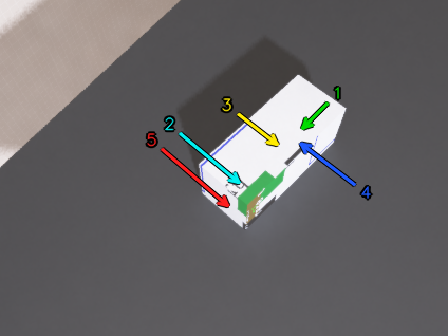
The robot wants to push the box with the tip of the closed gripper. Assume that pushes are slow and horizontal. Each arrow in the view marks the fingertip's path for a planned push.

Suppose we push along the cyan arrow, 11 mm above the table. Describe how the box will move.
It slides, and turns counterclockwise by about 25° (seen from above).
